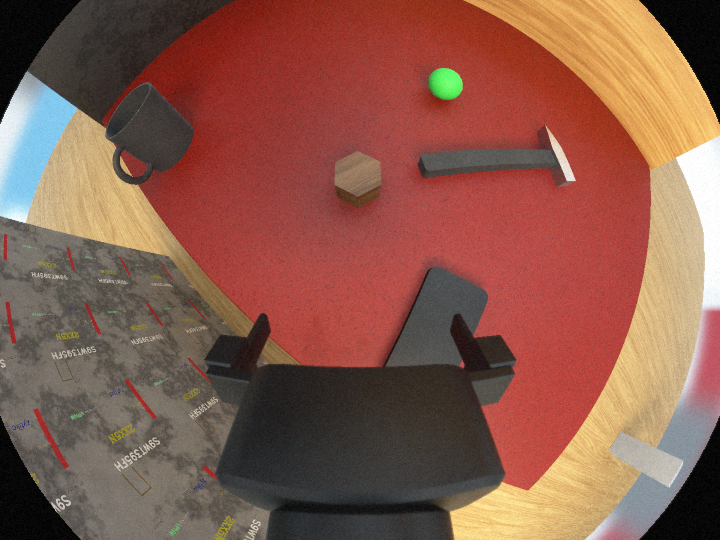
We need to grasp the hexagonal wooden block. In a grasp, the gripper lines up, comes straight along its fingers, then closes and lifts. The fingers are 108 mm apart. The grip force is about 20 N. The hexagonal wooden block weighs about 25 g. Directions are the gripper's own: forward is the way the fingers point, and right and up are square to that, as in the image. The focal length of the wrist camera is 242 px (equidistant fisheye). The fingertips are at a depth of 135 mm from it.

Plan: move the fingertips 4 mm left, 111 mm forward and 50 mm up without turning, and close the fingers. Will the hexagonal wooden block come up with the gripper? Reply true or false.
false

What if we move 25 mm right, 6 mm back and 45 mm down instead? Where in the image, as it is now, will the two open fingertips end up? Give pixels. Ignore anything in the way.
(316, 381) and (470, 374)

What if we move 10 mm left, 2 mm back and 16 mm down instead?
(260, 342) and (431, 345)

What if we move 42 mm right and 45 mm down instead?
(343, 376) and (488, 366)

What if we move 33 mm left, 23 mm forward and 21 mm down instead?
(245, 324) and (390, 328)

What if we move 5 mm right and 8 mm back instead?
(273, 330) and (462, 329)

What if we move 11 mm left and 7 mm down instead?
(256, 330) and (431, 333)

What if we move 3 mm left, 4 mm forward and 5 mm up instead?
(266, 311) and (446, 311)

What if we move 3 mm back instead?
(268, 325) and (452, 325)
